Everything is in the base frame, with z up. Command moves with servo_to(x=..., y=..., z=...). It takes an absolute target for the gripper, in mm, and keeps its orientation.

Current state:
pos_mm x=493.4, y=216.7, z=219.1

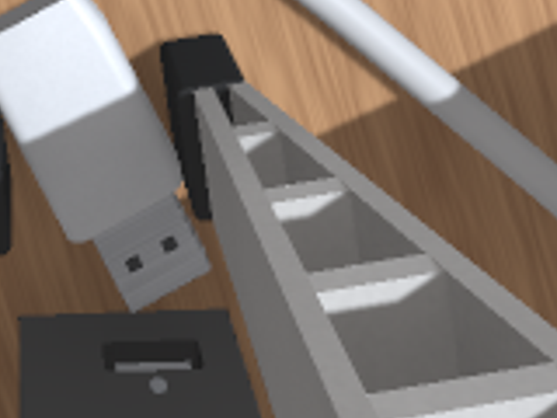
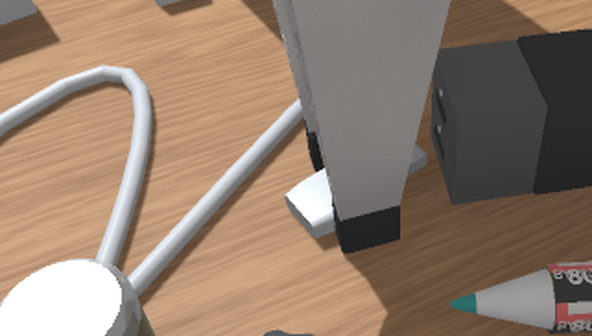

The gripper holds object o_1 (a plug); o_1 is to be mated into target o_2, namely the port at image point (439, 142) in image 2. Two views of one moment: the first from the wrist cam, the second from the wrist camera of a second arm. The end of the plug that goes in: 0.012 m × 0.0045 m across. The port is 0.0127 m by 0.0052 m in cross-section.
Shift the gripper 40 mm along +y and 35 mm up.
servo_to(x=493.4, y=256.7, z=254.1)
